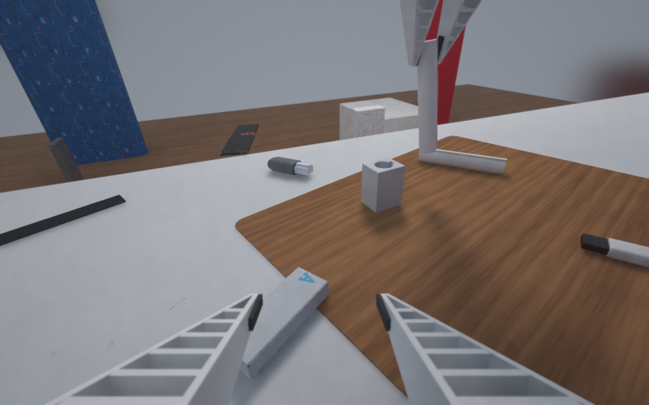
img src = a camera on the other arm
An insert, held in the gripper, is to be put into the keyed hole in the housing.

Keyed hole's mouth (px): [383, 164]
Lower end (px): [427, 150]
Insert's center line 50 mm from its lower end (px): [426, 85]
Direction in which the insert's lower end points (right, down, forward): [0.18, 0.86, 0.47]
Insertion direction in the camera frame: [0.04, 0.86, 0.51]
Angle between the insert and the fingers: 18°
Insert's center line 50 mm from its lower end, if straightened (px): [437, 84]
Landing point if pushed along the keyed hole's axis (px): [426, 154]

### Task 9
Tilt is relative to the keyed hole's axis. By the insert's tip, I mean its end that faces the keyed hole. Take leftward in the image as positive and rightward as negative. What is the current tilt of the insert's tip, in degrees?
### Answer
-8°

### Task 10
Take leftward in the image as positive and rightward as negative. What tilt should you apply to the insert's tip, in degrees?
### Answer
8°

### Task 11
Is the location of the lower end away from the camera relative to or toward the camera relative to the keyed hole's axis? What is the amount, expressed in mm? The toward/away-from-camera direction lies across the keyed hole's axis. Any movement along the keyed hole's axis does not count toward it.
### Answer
Away, 27 mm

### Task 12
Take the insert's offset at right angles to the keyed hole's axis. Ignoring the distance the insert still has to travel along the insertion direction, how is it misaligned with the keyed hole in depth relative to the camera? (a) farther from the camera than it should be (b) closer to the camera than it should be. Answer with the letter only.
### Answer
a

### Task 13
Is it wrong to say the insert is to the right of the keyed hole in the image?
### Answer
No

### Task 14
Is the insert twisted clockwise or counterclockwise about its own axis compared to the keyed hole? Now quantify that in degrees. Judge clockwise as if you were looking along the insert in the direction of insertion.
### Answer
Clockwise, 1°
